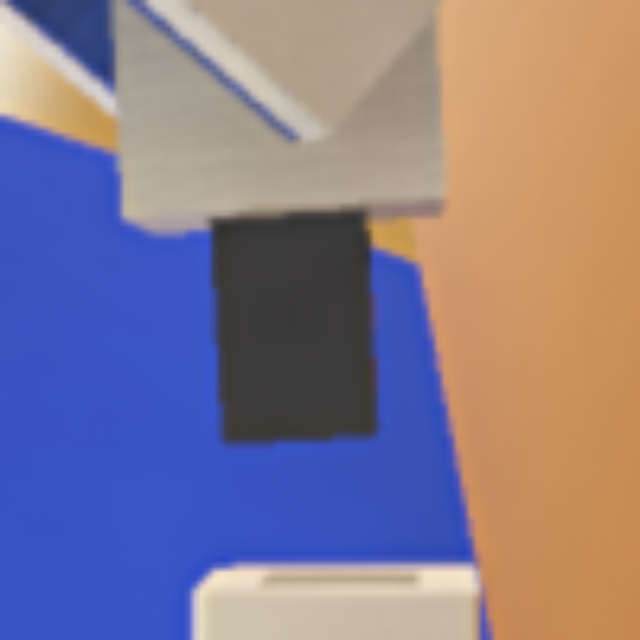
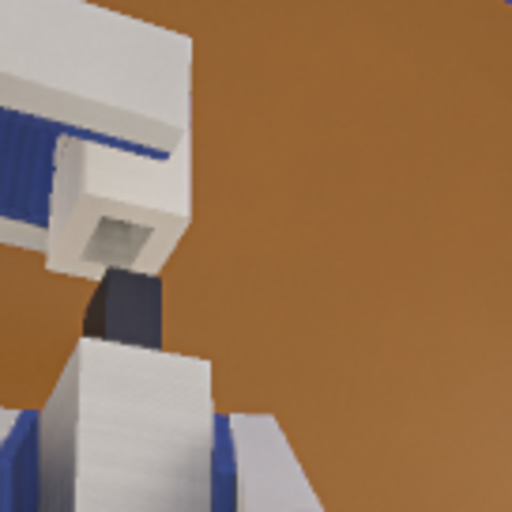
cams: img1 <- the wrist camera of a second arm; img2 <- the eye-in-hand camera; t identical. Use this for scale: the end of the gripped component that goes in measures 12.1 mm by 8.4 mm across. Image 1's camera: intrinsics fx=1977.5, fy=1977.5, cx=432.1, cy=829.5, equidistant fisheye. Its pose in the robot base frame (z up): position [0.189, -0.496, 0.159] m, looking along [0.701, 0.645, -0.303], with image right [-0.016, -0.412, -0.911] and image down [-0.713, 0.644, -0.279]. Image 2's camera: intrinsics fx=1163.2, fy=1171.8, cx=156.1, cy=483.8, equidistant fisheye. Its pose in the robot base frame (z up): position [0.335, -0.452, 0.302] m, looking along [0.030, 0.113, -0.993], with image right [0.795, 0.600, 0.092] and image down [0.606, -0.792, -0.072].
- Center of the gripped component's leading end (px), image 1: [302, 439]
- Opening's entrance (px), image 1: [341, 579]
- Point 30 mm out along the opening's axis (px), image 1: [339, 200]
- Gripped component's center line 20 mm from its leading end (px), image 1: [289, 188]
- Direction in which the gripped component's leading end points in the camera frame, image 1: [0.05, 0.97, 0.23]
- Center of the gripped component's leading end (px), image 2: [121, 292]
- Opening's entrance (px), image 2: [116, 244]
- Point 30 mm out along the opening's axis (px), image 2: [109, 411]
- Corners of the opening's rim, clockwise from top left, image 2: [101, 216], [155, 228], [129, 270], [78, 259]
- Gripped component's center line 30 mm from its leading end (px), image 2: [118, 468]
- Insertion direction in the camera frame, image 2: [0.02, -0.91, 0.41]
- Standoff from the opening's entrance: 11.1 mm
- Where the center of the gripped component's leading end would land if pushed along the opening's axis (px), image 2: [123, 234]
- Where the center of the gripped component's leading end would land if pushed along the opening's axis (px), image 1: [303, 578]

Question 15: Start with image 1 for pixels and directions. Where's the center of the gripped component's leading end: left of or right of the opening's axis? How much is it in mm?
Left, 3.0 mm

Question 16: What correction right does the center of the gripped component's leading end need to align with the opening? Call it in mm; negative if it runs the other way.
3.0

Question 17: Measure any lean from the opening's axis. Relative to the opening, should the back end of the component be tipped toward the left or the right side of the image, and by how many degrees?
Toward the right side, 3 degrees

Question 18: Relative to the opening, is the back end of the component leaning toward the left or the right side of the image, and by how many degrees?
Toward the left side, 3 degrees

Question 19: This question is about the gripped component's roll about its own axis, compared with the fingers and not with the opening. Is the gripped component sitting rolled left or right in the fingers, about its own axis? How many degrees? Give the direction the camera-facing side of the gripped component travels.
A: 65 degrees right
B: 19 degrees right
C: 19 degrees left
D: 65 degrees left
C

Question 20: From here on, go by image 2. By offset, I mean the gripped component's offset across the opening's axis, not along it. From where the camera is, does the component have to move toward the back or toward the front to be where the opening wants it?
back

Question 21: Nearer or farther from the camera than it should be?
nearer
